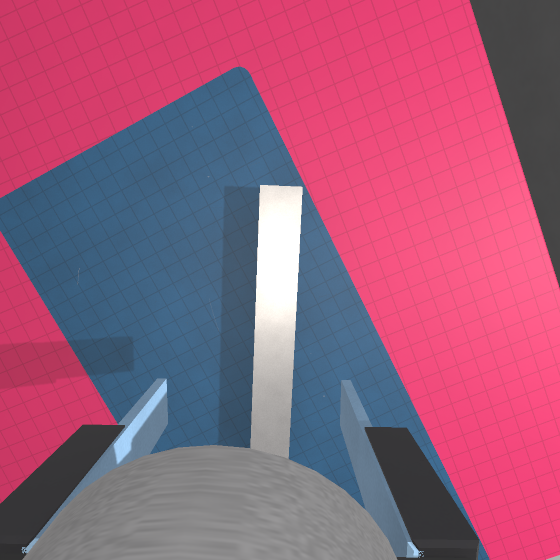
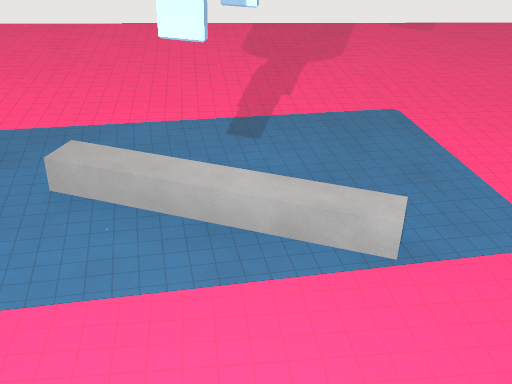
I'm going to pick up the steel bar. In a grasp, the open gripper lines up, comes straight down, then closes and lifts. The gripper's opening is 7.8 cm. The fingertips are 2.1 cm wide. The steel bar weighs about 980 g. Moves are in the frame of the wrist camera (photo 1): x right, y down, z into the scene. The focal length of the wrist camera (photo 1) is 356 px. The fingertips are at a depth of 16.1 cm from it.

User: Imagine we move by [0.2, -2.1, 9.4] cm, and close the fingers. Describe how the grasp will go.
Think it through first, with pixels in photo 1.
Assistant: Open fingertips: [212, 327] and [321, 327]
Their height above the table: 0.9 cm
Way in: clear.
The fingers overlap it by 1.3 cm from their tips.
Width at the pads: 2.7 cm
Once gripped, the pads press on it head-on.
Weight: about 980 g
Center of mass: [274, 336], 0.5 cm horizontally from the middle of where it's gripped
The pads can hold that.
Answer: It's held firmly, and lifts cleanly.

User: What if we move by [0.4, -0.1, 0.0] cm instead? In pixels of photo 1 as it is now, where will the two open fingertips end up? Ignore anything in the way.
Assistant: [175, 396] and [348, 398]

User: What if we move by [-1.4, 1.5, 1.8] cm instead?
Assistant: [152, 418] and [306, 419]
